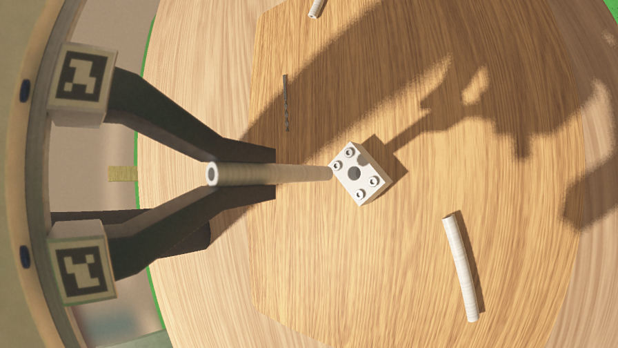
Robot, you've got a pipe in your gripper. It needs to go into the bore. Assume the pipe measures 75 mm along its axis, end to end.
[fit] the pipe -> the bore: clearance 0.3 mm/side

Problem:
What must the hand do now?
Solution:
Move the pipe 7.3 mm towards the camera. Then guide it straight in.
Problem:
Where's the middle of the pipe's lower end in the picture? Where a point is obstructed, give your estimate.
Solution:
(326, 173)
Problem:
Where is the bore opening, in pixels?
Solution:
(354, 173)
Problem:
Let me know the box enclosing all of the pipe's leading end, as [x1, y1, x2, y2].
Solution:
[320, 166, 333, 181]
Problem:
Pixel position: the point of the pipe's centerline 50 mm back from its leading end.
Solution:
(263, 173)
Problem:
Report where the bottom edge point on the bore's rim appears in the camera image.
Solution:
(354, 180)
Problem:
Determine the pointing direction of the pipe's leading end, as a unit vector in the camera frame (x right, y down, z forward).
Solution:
[0.58, 0.00, 0.81]
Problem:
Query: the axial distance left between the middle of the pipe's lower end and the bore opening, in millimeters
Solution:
21.9 mm
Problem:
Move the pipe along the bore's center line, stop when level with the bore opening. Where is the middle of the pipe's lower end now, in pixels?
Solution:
(344, 173)
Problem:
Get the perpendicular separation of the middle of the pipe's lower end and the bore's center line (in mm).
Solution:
7.3 mm
